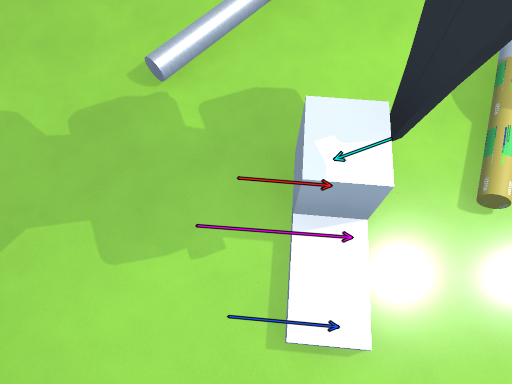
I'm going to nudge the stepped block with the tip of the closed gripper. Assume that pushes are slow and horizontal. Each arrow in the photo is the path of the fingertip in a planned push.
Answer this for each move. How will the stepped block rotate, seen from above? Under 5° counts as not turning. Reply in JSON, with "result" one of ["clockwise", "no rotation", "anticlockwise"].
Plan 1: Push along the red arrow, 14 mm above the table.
{"result": "clockwise"}
